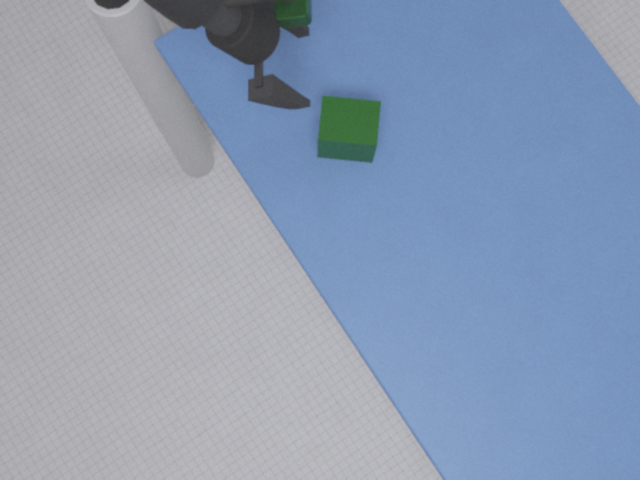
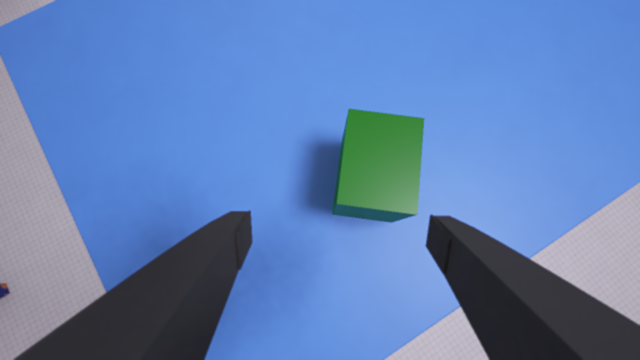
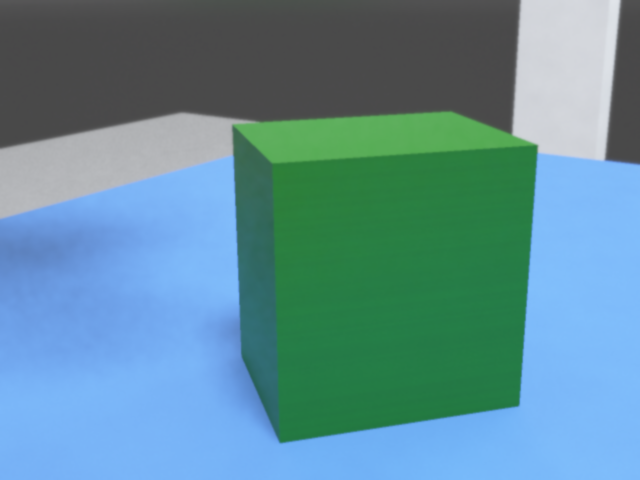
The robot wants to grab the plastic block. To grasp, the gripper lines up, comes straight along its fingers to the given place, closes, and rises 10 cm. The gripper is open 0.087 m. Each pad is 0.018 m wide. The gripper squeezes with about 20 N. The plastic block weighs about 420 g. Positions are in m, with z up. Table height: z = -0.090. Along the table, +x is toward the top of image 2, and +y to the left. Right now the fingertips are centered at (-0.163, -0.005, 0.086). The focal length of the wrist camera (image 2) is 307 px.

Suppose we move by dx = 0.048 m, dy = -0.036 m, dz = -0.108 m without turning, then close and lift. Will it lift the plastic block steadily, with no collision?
Yes.

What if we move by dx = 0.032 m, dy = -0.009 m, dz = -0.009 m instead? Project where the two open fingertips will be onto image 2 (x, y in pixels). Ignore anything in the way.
(274, 168) and (433, 171)

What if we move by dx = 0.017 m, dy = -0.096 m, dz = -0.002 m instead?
(440, 193) and (609, 197)

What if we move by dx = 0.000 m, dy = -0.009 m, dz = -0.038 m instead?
(279, 230) and (420, 233)

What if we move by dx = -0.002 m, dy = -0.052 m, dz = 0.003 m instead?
(358, 231) and (538, 235)

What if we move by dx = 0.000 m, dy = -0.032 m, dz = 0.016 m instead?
(317, 224) and (513, 228)

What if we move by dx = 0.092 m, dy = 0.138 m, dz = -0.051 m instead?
(81, 102) and (202, 104)

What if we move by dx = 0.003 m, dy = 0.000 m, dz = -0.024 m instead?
(260, 224) and (412, 227)

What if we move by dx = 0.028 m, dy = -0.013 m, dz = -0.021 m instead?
(283, 179) and (432, 183)
